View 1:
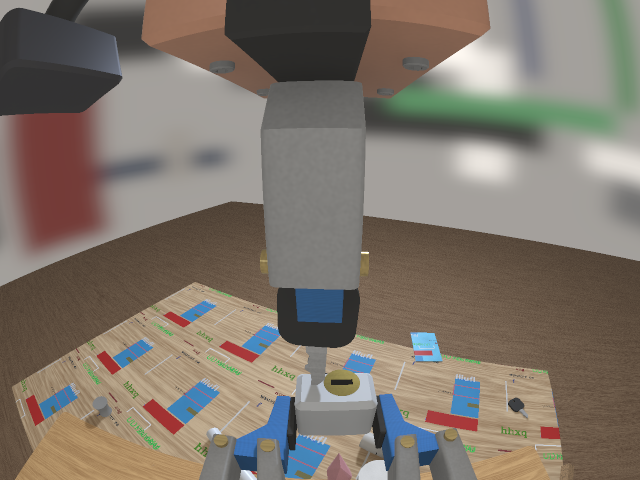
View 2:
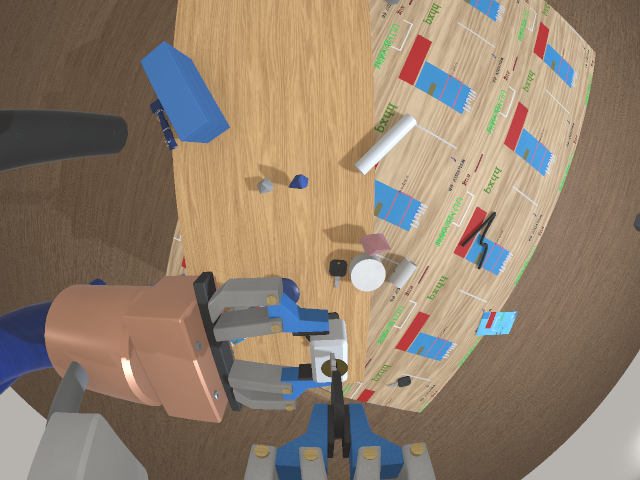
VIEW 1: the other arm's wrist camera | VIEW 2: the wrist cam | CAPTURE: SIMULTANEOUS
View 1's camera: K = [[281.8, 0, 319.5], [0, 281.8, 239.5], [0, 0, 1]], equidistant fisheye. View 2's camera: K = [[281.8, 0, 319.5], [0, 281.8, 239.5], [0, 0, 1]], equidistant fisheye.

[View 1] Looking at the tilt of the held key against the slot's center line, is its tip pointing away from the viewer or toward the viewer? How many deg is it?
toward, 2.5°

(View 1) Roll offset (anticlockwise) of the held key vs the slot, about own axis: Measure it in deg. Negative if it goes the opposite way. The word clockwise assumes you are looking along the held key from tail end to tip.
-3.3

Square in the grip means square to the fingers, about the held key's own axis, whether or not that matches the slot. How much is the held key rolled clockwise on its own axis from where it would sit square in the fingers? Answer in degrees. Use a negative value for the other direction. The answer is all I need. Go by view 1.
0.1

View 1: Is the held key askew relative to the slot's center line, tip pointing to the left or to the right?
left

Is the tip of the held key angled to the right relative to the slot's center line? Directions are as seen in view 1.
no

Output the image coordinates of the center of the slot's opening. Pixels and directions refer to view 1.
[341, 382]

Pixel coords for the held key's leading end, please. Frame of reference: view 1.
[314, 383]

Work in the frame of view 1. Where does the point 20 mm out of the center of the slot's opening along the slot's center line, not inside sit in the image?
[344, 341]

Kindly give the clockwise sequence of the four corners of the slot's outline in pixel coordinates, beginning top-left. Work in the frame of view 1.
[330, 379], [352, 379], [353, 384], [331, 385]

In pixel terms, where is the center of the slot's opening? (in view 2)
[334, 368]

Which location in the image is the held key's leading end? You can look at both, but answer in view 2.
[332, 354]

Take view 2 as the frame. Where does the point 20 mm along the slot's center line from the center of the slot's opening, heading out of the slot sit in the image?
[335, 398]

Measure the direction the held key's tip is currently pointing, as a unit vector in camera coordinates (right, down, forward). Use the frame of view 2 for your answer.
[-0.02, -0.33, 0.94]

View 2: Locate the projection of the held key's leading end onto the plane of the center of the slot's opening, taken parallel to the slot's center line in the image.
[332, 353]

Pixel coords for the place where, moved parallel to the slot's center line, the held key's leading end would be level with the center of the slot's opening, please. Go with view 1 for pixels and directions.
[314, 384]

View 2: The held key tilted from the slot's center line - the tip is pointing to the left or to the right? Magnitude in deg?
left, 2.4°

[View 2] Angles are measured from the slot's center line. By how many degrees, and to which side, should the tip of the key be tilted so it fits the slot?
2.4° to the right
